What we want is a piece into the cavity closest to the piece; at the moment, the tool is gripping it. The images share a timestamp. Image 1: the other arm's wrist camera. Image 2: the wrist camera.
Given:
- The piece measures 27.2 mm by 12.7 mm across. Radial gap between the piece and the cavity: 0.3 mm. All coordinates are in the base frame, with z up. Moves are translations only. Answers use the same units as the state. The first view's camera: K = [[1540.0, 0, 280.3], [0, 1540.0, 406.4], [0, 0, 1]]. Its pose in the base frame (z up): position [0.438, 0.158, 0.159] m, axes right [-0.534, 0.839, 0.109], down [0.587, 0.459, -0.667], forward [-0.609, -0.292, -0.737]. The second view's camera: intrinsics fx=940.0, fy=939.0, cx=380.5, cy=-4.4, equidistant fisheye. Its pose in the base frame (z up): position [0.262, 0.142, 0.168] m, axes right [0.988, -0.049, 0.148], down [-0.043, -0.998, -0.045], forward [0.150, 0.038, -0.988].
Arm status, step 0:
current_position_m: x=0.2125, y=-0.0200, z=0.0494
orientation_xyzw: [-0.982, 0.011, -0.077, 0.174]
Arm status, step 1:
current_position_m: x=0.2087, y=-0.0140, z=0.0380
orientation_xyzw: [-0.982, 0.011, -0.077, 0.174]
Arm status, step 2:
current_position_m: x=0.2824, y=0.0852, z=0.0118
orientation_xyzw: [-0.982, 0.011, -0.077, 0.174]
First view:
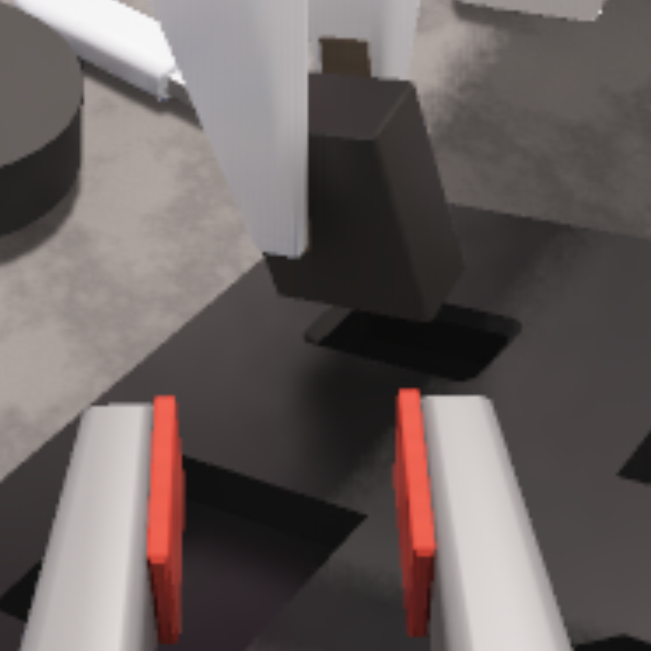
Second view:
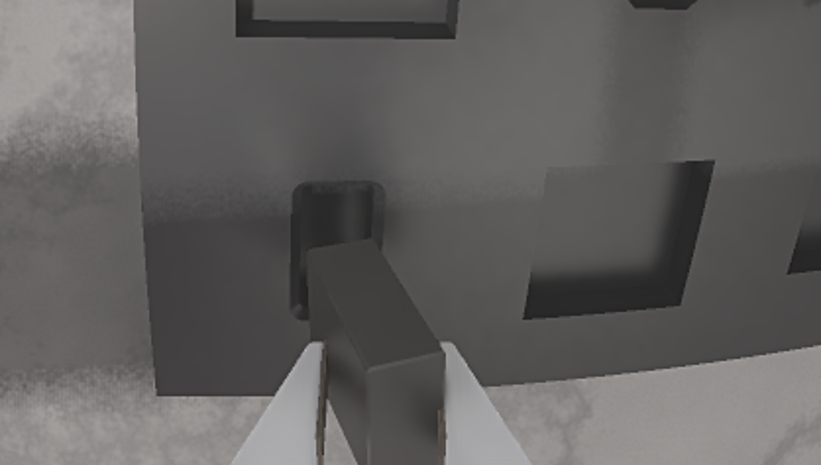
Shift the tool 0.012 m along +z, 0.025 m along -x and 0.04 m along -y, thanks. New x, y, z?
x=0.2574, y=0.0452, z=0.0238
